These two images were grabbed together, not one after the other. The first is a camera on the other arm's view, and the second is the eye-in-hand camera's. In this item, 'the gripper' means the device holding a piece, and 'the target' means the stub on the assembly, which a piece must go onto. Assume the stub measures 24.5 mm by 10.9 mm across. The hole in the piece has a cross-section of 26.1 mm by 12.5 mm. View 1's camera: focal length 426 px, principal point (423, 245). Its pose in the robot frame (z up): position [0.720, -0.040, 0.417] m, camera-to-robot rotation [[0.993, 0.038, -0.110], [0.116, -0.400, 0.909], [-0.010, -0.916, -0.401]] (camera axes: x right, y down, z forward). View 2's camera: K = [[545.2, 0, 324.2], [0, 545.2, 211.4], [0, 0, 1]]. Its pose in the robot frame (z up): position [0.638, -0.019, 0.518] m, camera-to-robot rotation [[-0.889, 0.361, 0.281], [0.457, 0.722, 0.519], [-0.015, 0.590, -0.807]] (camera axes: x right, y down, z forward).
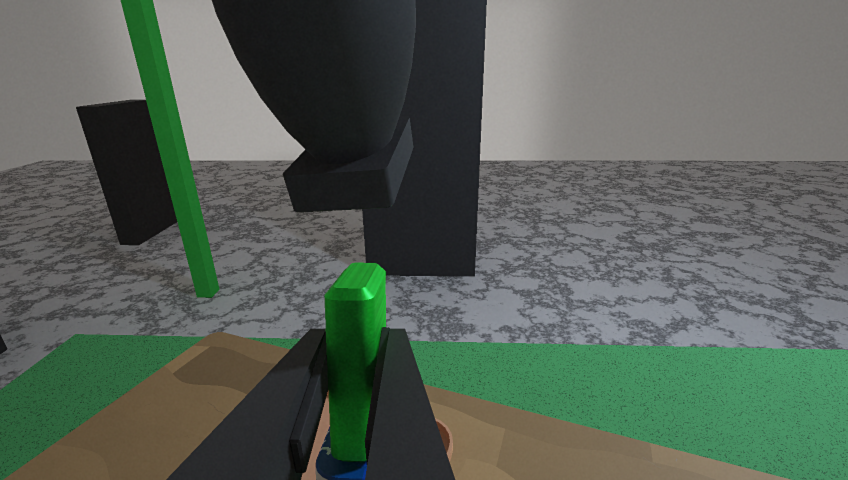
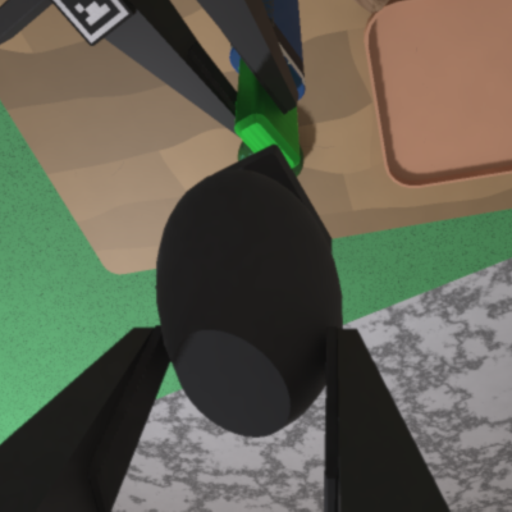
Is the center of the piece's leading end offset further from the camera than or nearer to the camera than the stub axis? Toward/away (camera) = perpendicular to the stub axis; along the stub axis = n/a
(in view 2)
Further
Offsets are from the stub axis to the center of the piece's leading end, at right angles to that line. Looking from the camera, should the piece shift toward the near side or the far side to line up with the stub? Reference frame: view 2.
Near side
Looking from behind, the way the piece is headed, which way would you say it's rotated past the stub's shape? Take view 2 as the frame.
Clockwise.
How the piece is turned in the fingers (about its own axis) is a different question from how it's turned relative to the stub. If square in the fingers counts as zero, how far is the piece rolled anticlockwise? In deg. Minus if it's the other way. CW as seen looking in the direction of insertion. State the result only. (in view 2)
27
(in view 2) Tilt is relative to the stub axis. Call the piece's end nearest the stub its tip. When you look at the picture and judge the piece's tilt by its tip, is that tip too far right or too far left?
The tip is too far right.
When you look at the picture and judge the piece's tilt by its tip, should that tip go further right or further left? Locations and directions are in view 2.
The tip should go further left.
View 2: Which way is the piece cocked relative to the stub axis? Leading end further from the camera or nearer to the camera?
Further
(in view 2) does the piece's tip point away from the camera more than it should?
yes
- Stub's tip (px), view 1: (357, 274)
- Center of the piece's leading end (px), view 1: (361, 175)
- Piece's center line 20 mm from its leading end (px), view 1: (342, 86)
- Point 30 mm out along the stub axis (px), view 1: (354, 143)
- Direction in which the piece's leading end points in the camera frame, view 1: [0.11, 0.84, 0.53]
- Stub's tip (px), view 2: (268, 149)
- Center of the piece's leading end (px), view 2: (274, 208)
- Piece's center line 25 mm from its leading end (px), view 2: (264, 252)
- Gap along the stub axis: 22.7 mm
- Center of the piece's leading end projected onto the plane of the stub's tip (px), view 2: (273, 157)
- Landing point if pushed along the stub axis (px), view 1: (362, 269)
